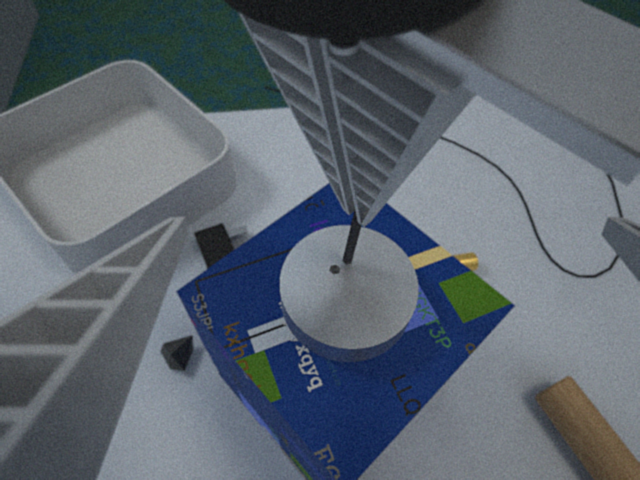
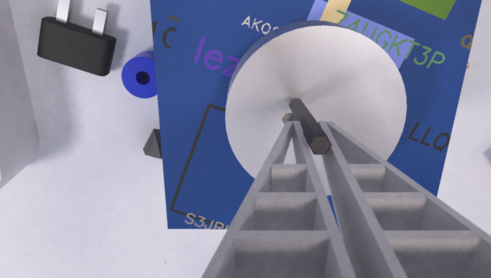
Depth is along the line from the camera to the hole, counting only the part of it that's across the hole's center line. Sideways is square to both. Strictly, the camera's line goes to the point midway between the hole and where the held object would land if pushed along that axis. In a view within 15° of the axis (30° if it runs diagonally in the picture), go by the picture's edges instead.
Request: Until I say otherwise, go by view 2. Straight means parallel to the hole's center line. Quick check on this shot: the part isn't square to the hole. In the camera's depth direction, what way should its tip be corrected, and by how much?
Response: Toward the camera, 8°

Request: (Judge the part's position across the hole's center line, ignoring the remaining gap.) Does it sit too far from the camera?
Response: No.

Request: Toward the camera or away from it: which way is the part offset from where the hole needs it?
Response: Toward

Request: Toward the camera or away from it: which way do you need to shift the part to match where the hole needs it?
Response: Away

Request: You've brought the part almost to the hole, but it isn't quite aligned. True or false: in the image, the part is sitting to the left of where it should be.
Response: False

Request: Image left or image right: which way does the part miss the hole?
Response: Image right
